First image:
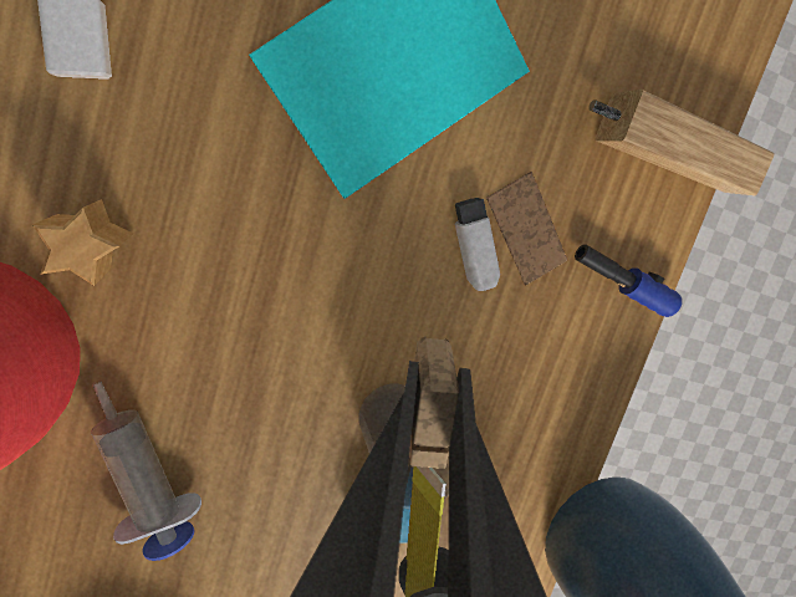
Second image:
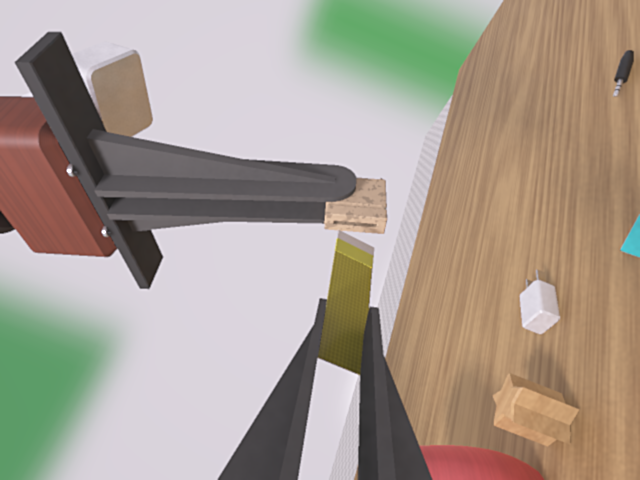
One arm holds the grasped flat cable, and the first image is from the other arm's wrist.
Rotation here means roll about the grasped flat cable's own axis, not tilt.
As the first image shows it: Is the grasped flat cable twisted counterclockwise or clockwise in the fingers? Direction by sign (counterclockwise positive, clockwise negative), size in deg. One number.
+24

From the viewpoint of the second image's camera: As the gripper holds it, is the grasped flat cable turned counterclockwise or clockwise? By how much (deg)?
Clockwise, 24°
